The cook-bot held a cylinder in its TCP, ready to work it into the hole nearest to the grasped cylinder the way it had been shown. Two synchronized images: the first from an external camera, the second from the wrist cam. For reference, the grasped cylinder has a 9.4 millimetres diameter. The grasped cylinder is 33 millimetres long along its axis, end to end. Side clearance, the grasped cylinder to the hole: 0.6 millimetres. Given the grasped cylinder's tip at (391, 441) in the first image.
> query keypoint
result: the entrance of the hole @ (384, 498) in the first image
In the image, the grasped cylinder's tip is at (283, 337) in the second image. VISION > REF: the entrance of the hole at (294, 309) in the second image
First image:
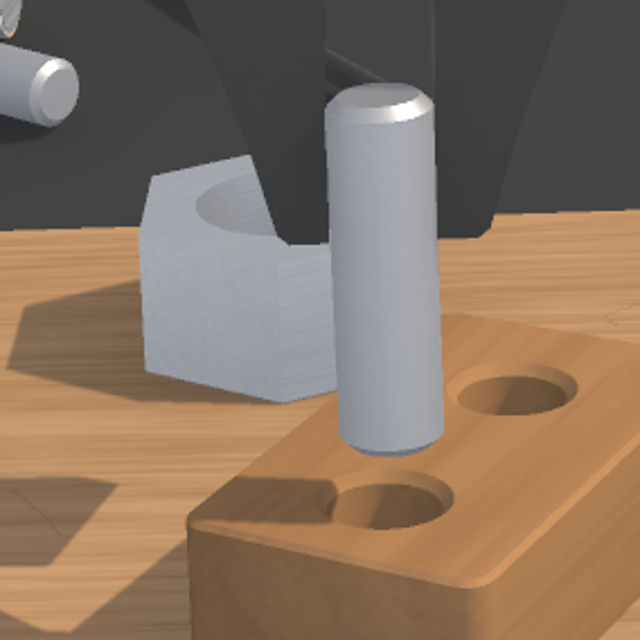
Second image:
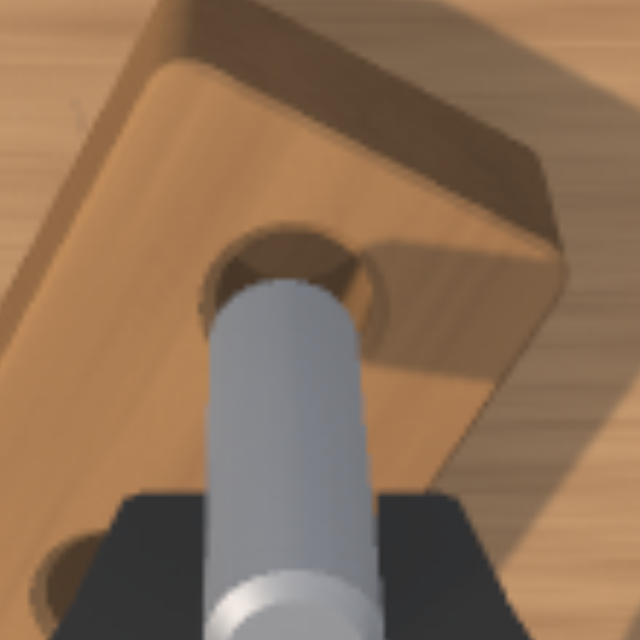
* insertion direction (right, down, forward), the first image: [0.10, 0.89, 0.45]
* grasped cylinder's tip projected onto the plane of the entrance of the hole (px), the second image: (283, 293)
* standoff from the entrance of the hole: 6 mm
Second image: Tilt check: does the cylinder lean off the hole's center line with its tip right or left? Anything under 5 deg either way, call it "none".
none
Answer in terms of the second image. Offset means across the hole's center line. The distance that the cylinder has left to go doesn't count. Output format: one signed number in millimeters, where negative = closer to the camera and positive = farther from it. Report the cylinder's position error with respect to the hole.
-1
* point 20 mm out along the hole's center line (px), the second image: (295, 460)
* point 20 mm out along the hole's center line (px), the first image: (381, 300)
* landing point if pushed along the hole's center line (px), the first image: (392, 503)
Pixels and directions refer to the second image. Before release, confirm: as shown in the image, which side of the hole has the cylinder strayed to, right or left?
Left
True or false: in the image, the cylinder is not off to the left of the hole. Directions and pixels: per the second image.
False
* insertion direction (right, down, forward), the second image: [0.00, -0.55, 0.83]
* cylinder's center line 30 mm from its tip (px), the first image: (379, 129)
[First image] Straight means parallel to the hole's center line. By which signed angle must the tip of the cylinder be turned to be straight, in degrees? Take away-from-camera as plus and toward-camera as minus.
+2.5°
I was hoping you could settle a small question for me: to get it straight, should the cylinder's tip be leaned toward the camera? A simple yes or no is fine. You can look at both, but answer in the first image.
No
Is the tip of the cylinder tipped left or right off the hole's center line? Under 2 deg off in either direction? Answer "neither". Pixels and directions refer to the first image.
neither
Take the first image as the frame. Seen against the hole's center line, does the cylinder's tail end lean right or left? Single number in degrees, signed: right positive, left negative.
-1.2
